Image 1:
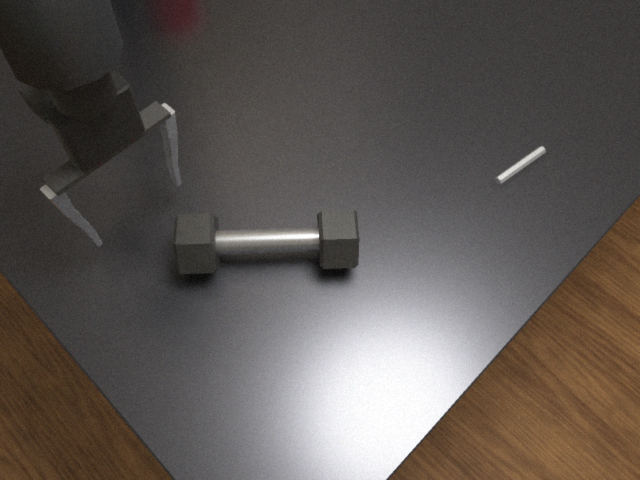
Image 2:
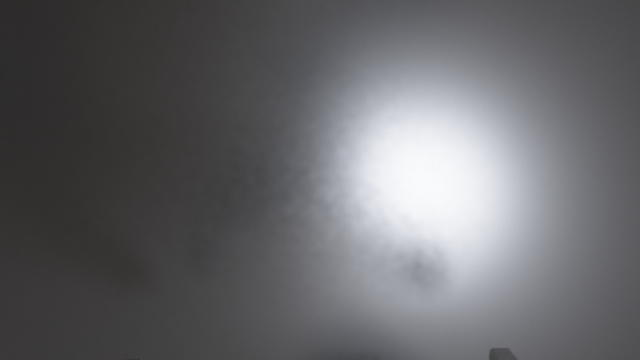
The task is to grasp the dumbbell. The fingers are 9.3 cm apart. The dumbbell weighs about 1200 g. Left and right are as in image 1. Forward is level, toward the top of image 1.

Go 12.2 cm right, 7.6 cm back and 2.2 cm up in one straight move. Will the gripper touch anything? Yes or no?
No
